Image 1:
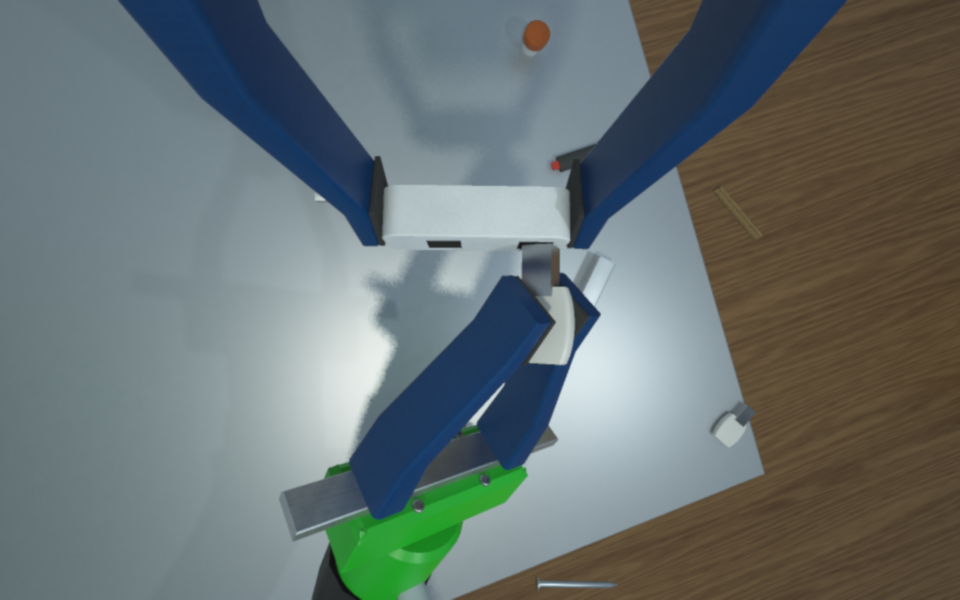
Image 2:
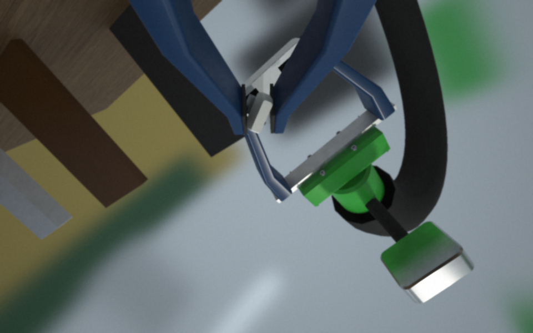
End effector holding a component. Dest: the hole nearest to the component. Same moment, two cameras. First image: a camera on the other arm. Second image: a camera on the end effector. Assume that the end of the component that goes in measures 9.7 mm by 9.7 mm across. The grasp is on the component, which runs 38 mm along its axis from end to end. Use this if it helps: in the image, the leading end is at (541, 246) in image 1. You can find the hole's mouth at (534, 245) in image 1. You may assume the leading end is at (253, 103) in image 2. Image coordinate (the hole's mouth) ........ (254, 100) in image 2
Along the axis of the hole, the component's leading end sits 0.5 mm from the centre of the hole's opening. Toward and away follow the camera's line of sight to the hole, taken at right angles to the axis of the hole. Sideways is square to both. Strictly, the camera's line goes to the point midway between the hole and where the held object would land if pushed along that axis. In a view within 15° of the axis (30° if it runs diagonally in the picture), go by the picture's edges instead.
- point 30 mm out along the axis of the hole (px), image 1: (534, 337)
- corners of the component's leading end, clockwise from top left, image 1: (523, 244), (551, 243), (559, 248), (532, 249)
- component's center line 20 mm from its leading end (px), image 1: (540, 308)
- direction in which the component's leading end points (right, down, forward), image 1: [0.03, -1.00, 0.06]
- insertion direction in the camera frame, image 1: [0.01, -0.99, 0.11]
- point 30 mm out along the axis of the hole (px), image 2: (262, 112)
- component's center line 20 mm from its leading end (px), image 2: (257, 110)
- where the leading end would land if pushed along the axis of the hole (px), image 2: (253, 103)
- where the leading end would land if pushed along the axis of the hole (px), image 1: (541, 244)
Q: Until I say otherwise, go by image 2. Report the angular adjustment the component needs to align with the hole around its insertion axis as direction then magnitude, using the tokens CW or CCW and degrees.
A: CW 25
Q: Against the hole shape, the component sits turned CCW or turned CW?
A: CCW
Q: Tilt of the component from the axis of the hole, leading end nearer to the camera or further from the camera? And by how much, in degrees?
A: 3 degrees further
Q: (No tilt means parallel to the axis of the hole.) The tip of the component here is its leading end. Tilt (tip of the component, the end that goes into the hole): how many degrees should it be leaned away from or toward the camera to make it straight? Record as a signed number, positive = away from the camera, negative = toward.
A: -3°
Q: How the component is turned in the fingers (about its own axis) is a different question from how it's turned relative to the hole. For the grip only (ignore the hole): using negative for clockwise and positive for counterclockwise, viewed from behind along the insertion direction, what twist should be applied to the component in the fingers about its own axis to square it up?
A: 26°
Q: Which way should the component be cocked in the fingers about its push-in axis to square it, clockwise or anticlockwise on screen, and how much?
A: anticlockwise, 26°
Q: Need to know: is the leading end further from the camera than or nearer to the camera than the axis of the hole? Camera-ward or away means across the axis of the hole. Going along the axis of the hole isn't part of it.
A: further
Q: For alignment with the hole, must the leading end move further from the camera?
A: no
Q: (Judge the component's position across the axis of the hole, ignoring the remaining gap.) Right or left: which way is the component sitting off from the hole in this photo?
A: left
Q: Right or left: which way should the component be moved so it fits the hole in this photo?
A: right
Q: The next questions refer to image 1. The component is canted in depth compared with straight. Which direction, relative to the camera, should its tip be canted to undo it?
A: Away from the camera
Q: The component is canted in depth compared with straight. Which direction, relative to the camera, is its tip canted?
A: Toward the camera
